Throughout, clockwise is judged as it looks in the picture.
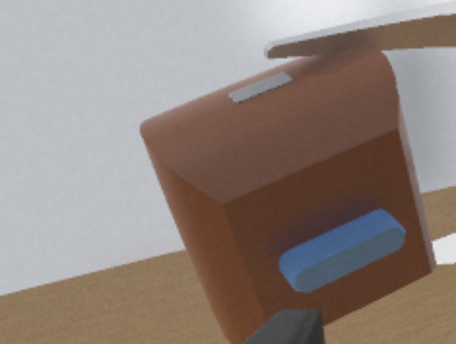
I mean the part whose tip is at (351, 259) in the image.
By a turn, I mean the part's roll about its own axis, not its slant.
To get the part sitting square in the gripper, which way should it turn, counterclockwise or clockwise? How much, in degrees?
Clockwise, 15°
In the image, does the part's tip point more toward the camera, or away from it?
Toward
